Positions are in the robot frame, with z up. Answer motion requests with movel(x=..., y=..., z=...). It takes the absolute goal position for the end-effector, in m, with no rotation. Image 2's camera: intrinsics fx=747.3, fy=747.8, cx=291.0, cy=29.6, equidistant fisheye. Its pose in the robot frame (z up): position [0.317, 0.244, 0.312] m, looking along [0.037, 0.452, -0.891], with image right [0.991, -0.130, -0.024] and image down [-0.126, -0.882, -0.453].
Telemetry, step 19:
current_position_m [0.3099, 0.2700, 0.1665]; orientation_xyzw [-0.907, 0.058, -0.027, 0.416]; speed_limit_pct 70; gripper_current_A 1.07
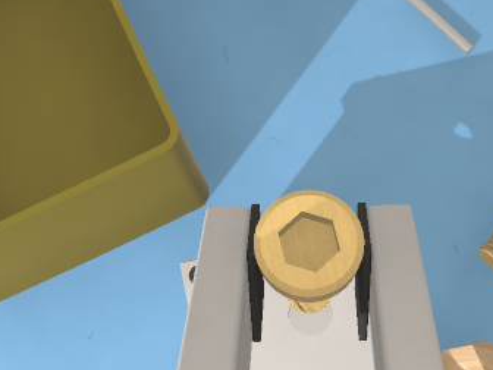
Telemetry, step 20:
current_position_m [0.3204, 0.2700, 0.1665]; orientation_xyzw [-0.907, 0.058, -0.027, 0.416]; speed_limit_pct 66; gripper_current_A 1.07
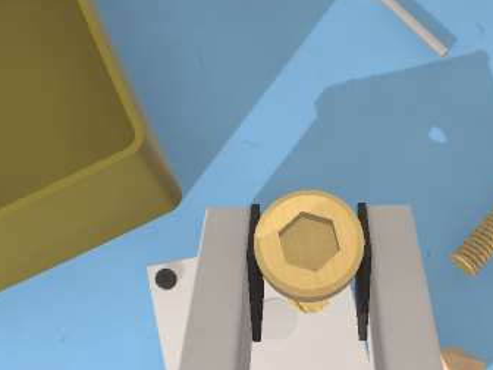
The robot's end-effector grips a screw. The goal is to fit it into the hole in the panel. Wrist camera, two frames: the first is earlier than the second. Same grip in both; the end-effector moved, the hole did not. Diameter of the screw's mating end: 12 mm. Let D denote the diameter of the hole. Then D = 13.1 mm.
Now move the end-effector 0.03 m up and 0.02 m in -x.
movel(x=0.3004, y=0.2700, z=0.1965)

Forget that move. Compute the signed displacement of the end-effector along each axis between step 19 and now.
[0.0105, 0.0000, 0.0000]
